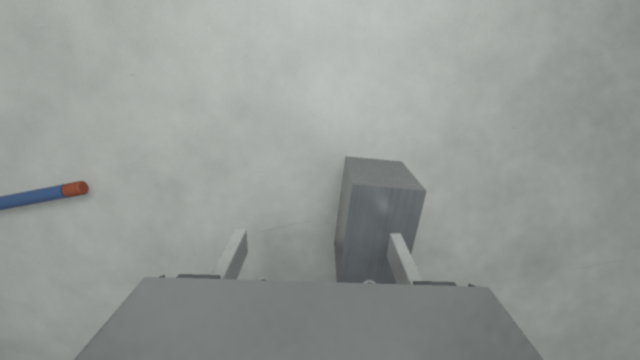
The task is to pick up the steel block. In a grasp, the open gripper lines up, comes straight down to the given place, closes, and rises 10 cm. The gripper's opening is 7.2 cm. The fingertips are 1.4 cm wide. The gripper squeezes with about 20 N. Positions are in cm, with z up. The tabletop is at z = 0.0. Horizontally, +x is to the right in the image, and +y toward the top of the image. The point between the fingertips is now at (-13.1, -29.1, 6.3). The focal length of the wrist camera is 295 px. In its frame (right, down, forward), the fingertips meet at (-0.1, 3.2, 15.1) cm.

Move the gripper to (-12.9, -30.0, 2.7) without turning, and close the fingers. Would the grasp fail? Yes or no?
Yes

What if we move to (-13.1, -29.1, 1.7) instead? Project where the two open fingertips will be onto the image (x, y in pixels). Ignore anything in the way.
(264, 202) and (373, 205)

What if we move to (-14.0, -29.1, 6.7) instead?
(227, 245) and (371, 249)

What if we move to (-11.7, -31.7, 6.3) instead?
(278, 282) and (410, 286)

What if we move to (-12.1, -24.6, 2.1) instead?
(274, 136) and (396, 140)
